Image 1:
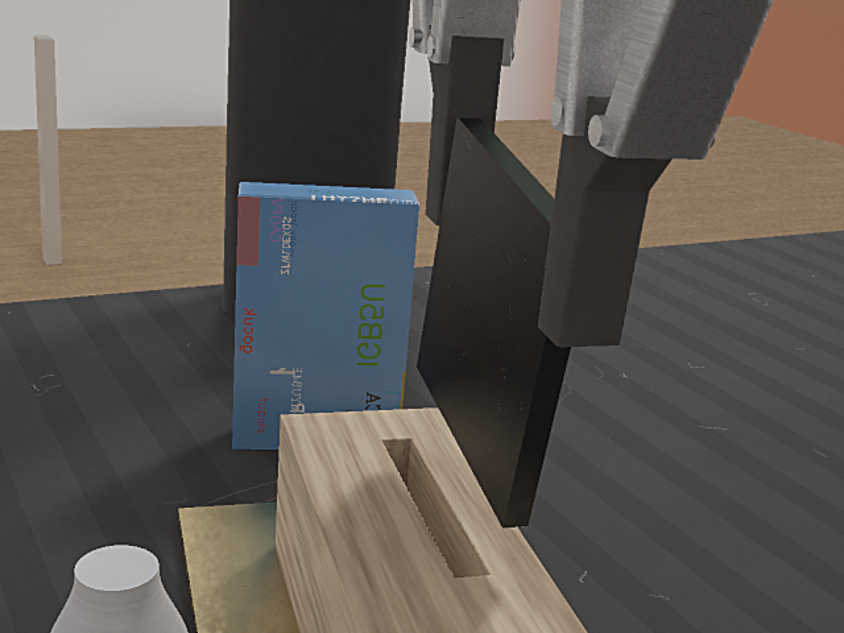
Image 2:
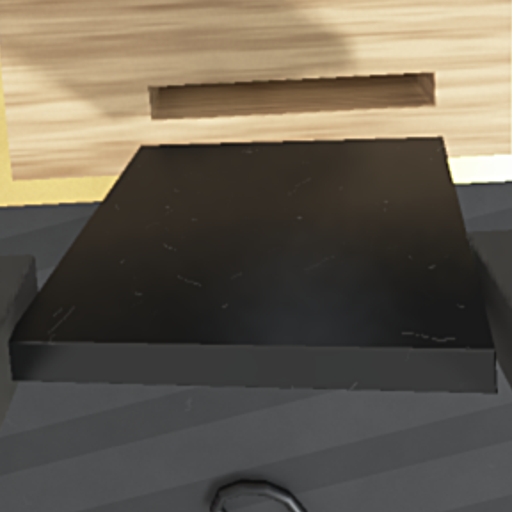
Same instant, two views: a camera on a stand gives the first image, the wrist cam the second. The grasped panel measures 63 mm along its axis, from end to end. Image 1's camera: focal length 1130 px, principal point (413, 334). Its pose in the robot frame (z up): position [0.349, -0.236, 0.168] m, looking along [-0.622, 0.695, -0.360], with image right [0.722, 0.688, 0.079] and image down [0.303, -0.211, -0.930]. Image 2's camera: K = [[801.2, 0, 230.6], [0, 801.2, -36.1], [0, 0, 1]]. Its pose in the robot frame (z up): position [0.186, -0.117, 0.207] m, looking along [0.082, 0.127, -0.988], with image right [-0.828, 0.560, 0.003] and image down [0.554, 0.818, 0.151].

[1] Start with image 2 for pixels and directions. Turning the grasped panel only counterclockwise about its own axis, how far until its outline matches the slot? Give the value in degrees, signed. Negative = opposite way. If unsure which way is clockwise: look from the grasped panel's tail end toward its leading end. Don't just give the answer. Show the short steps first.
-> Across its leading end, its midline runs from (142, 157) to (443, 149)
Matched to the slot, that would run from (142, 151) to (443, 155)
So it's rolled about 2° counterclockwise
Final answer: -2

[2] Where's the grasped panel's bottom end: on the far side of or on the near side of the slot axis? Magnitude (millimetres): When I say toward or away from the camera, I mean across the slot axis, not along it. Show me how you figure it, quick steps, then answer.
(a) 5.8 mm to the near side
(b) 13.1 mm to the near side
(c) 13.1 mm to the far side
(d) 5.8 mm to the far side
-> Image 2: leading end at (288, 153), slot at (292, 96)
Image 1: leading end at (466, 439), slot at (430, 500)
Let g be the gap along the axis, d the offset away from image 2's camera, and s the offset to the right in image 2
s ≈ -3.2 mm
In image 2 it looks 10.5 mm out along the axis: 0.32 g + 0.95 d + 0.03 s = 10.5
In image 1 it looks 13.8 mm out along the axis: 0.87 g + 0.23 d + 0.43 s = 13.8
Solving: g = 15.9 mm, d = 5.8 mm
Final answer: d

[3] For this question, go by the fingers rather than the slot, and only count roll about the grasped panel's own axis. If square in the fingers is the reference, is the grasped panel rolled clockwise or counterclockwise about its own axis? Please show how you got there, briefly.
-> Across its leading end, its midline runs from (142, 157) to (443, 149)
Square in the fingers, that would run from (142, 151) to (443, 156)
So it's rolled about 2° counterclockwise
Final answer: counterclockwise
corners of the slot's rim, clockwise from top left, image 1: (382, 439), (411, 438), (490, 574), (454, 577)
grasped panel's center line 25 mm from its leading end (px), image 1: (486, 342)
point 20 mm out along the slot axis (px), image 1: (438, 419)
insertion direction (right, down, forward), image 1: [-0.08, 0.93, 0.36]
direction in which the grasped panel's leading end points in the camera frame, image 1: [-0.14, 0.86, 0.50]
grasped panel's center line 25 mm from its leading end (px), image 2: (273, 214)
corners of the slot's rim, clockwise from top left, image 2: (148, 87), (434, 72), (434, 105), (150, 120)
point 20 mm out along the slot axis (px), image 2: (300, 129)
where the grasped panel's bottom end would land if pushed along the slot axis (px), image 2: (282, 125)
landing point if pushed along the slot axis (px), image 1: (460, 503)
